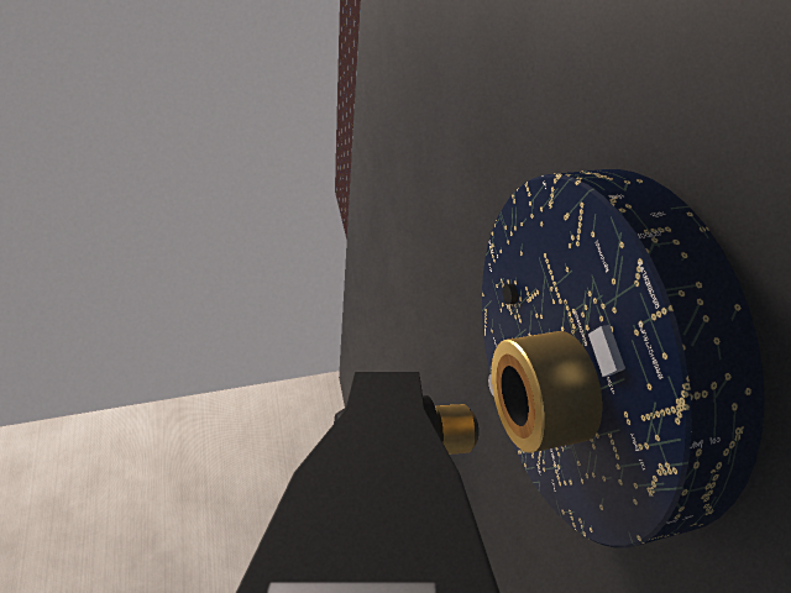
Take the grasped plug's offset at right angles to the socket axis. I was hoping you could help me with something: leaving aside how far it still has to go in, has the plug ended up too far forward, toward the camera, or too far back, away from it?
back
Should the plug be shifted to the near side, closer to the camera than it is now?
Yes
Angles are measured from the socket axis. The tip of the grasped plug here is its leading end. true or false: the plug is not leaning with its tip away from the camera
false
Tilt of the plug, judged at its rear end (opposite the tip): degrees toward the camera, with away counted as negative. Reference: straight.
3°
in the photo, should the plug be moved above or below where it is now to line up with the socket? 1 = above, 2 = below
1
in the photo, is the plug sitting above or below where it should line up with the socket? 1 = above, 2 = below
2
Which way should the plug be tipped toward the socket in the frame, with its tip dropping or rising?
rising
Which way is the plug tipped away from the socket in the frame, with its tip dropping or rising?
dropping
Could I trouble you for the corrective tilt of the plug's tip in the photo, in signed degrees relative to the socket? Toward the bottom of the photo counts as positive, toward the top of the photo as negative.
-7°
